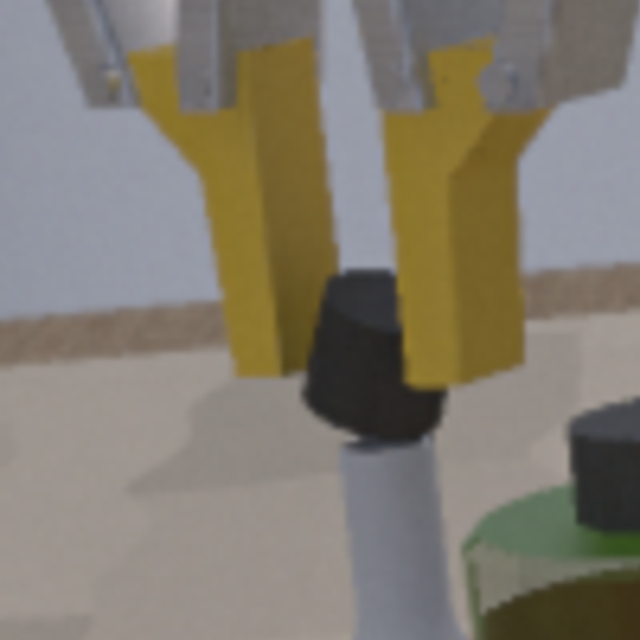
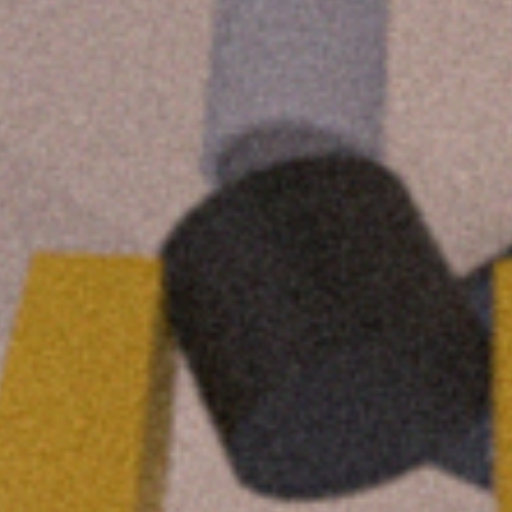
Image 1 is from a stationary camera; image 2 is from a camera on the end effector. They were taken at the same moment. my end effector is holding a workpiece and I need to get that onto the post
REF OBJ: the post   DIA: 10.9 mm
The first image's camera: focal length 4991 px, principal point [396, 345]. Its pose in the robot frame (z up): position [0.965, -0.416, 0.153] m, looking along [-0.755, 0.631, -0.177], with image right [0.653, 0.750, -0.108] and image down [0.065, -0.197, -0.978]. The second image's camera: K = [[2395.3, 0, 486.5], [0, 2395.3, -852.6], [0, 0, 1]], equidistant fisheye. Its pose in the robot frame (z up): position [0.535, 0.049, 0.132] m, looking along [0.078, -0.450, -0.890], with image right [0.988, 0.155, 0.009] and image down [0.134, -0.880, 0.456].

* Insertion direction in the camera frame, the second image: [-0.01, -0.46, 0.89]
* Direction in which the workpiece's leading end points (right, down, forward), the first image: [-0.20, 0.88, 0.43]
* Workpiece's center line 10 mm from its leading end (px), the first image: [388, 328]
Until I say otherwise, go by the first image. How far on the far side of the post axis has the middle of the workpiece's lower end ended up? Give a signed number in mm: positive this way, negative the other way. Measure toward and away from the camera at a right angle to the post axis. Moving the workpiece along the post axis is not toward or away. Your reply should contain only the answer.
-0.7
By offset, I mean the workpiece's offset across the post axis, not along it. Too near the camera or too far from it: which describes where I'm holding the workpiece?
Too near the camera.
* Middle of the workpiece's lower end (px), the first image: [371, 407]
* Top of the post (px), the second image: [291, 173]
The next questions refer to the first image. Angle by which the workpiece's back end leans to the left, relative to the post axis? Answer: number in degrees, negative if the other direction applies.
-17
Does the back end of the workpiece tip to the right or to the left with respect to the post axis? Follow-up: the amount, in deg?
Right, 17°
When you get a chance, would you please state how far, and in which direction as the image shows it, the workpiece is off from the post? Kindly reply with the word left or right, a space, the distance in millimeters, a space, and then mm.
left 1.2 mm
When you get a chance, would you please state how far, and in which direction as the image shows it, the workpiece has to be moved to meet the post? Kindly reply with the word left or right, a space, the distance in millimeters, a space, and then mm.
right 1.2 mm
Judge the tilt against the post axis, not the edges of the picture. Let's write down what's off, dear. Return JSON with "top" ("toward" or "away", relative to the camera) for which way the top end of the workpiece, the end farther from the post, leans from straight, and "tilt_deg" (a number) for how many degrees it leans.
{"top": "toward", "tilt_deg": 16}
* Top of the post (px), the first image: [385, 441]
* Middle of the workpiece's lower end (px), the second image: [281, 242]
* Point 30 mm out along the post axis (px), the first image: [356, 178]
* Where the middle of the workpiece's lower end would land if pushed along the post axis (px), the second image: [285, 187]
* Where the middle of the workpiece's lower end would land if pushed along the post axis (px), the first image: [375, 443]
